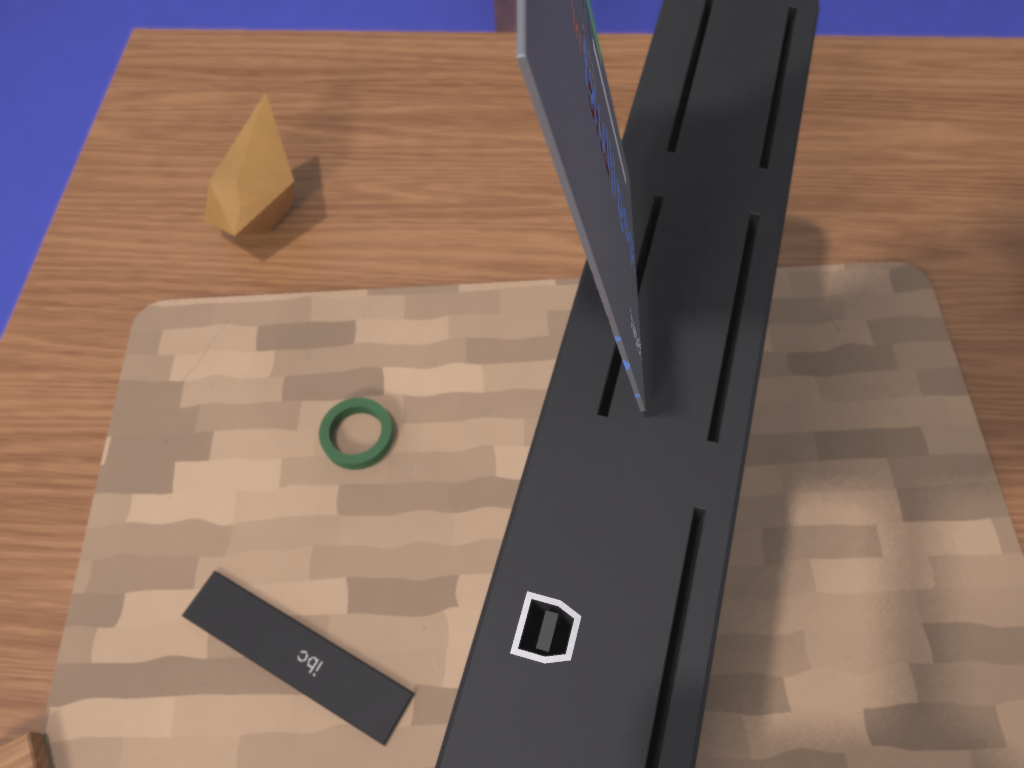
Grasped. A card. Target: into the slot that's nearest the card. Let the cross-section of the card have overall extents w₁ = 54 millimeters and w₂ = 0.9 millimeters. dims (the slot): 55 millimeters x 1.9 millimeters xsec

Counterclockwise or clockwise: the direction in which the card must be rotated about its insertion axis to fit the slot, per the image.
clockwise
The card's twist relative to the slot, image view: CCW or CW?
CCW
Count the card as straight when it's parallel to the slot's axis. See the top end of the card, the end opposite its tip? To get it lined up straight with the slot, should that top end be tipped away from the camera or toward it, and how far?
Away from the camera, 6 degrees.
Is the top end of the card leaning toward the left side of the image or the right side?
Left side
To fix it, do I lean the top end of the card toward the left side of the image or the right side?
Right side
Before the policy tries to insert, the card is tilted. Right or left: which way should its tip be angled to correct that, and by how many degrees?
Left, 12 degrees
